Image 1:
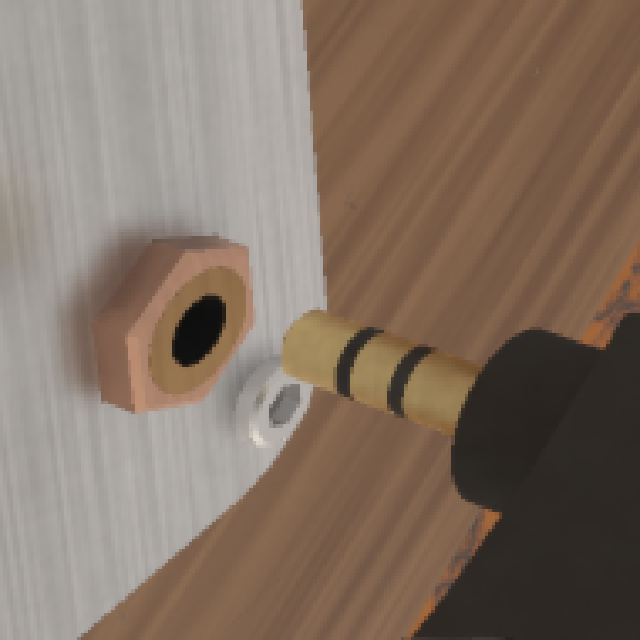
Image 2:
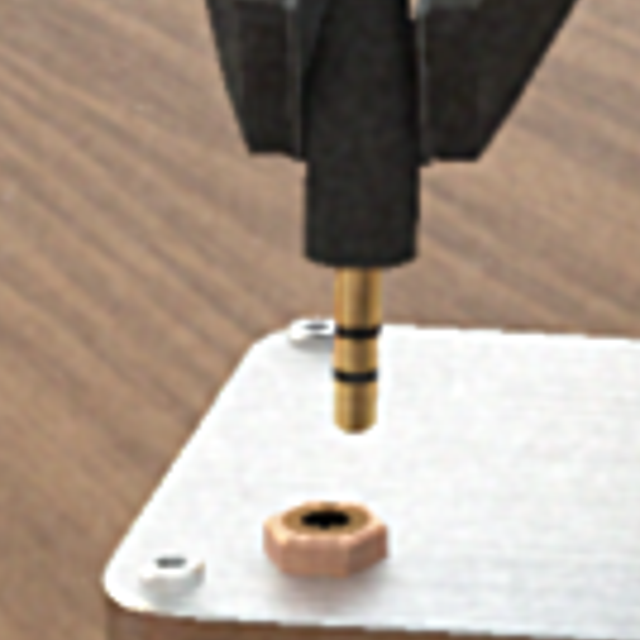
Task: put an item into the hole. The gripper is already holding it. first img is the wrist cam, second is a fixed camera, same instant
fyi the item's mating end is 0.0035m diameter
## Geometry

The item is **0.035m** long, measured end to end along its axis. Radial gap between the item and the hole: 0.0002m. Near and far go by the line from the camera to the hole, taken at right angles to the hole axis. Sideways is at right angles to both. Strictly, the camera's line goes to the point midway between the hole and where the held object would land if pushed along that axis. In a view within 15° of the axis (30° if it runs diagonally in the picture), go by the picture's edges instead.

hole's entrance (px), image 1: [198, 330]
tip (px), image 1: [298, 340]
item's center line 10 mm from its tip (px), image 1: [446, 393]
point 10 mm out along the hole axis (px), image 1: [341, 383]
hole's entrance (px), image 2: [326, 519]
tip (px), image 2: [354, 429]
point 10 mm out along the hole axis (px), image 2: [327, 396]
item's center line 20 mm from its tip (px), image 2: [362, 176]
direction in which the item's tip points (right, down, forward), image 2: [-0.08, 0.97, 0.24]
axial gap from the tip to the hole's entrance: 7.4 mm
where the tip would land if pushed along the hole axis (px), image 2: [353, 520]
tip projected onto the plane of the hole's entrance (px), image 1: [192, 301]
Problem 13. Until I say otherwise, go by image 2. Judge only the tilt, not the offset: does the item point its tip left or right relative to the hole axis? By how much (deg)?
1 degree left
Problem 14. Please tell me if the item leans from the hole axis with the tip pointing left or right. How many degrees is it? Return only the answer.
1 degree left
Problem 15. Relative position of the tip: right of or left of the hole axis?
right
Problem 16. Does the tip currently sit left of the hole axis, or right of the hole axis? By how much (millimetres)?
2.0 mm right
